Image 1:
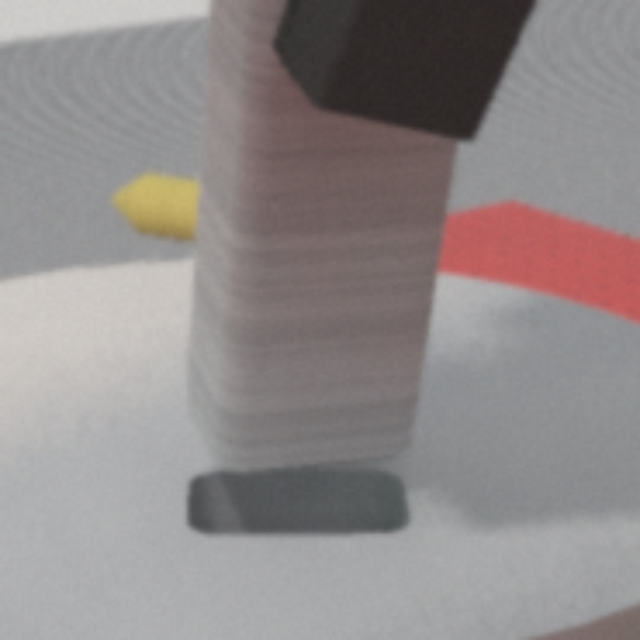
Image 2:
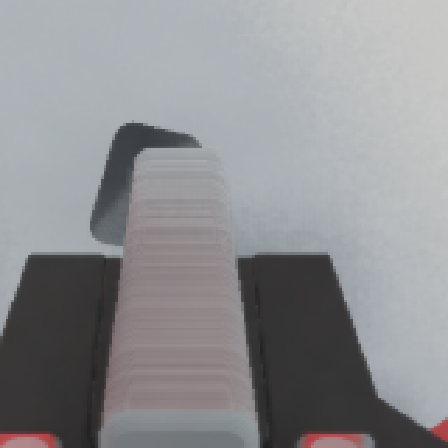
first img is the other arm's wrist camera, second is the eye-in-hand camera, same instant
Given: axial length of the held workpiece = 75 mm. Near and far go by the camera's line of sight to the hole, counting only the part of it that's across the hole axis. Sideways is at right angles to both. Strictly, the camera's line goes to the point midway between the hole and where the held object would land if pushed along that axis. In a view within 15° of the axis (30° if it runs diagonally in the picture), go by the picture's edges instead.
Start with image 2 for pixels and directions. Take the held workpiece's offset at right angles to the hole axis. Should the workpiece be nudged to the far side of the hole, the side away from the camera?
No

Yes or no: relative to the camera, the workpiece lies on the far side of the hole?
Yes

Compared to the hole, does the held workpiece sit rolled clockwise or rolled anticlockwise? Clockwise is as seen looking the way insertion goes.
anticlockwise

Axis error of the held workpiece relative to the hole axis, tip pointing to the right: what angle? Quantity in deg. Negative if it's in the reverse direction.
11
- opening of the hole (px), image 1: (297, 501)
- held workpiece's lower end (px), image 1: (297, 434)
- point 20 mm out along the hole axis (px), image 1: (298, 279)
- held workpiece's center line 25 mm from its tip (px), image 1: (325, 171)
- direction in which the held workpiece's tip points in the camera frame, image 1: [-0.09, 0.78, 0.62]
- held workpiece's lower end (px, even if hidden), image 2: (179, 205)
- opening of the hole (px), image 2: (145, 189)
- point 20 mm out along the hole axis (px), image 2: (171, 233)
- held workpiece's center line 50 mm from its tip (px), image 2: (179, 368)
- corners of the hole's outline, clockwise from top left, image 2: (118, 118), (207, 139), (172, 257), (84, 239)
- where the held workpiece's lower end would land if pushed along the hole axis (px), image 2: (173, 196)
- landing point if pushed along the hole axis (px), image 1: (296, 481)

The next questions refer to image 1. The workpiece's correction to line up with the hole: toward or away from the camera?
Toward

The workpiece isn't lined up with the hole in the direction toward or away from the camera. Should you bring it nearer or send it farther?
Nearer
